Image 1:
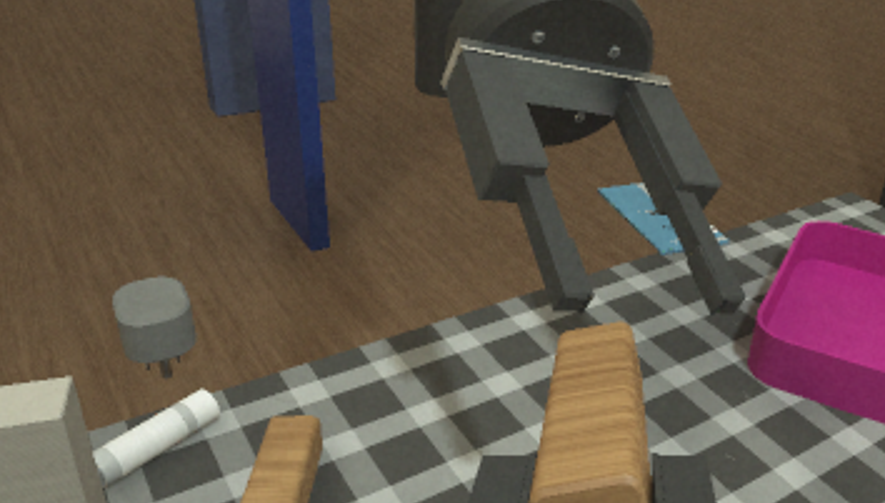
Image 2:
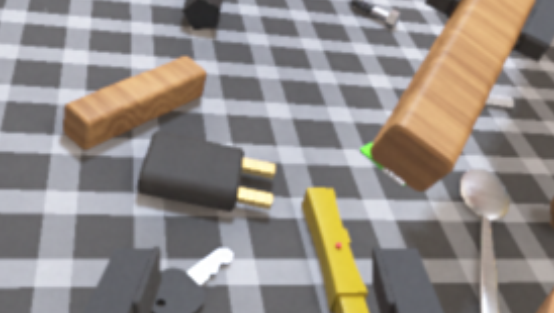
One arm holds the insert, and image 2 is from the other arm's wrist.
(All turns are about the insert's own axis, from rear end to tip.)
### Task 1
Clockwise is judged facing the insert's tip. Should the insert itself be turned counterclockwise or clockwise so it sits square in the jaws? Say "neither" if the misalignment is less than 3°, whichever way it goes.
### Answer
Counterclockwise
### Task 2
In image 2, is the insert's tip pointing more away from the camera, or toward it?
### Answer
Toward
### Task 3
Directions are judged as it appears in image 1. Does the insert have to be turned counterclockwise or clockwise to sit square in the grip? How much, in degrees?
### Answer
Clockwise, 11°
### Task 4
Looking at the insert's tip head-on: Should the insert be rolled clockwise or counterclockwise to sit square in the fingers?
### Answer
Counterclockwise
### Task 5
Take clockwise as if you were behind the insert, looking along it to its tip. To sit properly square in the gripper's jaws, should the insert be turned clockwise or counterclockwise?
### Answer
Clockwise
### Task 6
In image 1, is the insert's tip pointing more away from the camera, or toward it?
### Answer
Away
